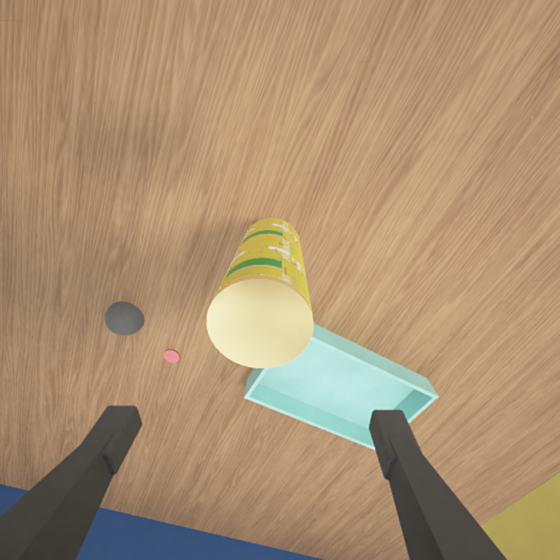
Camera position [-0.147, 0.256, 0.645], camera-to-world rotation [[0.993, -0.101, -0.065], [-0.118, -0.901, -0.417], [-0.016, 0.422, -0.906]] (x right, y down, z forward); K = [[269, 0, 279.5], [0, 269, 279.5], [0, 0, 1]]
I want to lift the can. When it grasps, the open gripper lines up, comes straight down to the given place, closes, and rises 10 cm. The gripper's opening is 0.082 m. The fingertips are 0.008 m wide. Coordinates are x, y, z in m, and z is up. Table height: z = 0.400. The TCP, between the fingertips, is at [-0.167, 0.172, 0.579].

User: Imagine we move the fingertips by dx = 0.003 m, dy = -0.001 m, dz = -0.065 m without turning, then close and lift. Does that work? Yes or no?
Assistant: Yes

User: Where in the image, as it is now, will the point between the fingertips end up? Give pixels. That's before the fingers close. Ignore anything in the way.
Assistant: [271, 318]

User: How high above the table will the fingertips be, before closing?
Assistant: 0.113 m
